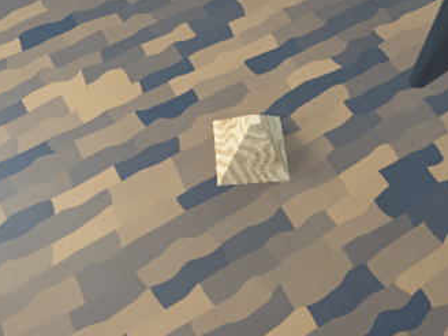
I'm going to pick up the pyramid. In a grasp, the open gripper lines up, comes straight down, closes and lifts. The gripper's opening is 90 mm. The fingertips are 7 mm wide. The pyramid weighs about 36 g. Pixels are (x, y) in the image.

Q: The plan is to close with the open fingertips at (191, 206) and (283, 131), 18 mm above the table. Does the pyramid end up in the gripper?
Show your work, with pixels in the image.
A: Way in: clear.
The fingers overlap it by 30 mm from their tips.
They meet a corner or a slope.
That's too steep for friction to hold.
Answer: No
